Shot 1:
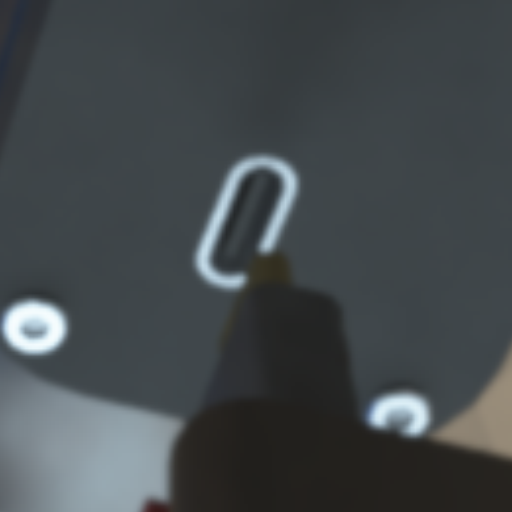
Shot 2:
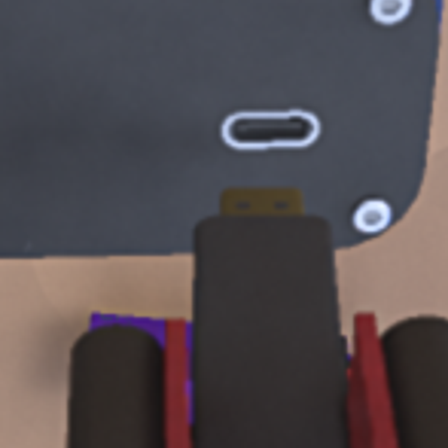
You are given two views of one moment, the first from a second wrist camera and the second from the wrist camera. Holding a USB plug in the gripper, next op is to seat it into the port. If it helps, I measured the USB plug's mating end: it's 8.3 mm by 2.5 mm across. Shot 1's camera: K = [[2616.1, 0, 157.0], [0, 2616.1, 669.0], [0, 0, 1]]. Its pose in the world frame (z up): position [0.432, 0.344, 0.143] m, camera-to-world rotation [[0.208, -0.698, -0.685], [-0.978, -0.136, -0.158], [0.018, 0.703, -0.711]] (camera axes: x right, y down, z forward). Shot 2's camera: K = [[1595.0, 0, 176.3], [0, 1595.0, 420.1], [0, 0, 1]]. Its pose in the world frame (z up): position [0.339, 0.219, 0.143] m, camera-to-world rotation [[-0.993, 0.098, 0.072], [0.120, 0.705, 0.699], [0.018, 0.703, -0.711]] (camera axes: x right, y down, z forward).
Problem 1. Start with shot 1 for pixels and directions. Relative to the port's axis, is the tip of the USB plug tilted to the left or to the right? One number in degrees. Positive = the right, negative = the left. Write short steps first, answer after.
Tip at [253, 303]
10 mm back along its center line: [266, 403]
If it were straight, that would be at [261, 407]
The difference has a component of 5.8 px to the right
At about 17.26 px/mm, that's 5.8 / 17.26 = 0.3 mm
Its tail end leans asin(0.3 / 10) = 2° that way, so its tip points to the left
Answer: -2
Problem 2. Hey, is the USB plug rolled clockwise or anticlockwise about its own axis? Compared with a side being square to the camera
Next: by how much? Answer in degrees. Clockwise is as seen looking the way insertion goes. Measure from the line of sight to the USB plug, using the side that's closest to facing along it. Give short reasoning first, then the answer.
Across its tip, its midline runs from [234, 298] to [273, 307]
Square to the camera, that would run from [233, 306] to [274, 300]
So it's rolled about 25° clockwise
Answer: clockwise, 25 degrees
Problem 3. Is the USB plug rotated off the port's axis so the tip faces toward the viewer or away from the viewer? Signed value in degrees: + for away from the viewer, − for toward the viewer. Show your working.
If it were straight, the USB plug would be seen about 37° from end-on
It's seen about 35° from end-on
Its tail end leans 37 - 35 = 2° toward the viewer, so its tip points away from the viewer
Answer: 2
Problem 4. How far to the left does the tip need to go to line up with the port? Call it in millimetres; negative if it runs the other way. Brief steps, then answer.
Tip at [253, 303], port at [246, 222]
Gap along the axis ≈ 10.7 mm
Pushed straight in, it lands at [246, 201]
Its miss has a component of 1.6 px to the right
Scale that way ≈ 15.67 px/mm
Offset = 1.6 / 15.67 = 0.1 mm
Answer: 0.1
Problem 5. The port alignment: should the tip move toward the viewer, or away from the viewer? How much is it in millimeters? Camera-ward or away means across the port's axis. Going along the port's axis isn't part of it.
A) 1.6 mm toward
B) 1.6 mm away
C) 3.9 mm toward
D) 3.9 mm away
B
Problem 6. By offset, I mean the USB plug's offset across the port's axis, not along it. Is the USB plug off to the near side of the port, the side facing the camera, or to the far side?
near
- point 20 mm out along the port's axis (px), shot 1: [260, 420]
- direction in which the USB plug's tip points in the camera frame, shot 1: [-0.05, -0.68, 0.73]
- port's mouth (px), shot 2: [270, 129]
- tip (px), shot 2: [261, 196]
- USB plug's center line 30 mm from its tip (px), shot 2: [267, 400]
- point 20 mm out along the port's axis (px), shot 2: [283, 249]
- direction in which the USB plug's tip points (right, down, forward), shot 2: [0.02, -0.69, 0.72]
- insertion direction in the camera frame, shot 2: [-0.02, -0.70, 0.71]
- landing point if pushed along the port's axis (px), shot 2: [255, 134]
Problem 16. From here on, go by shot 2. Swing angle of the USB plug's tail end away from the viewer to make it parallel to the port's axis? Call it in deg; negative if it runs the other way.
1
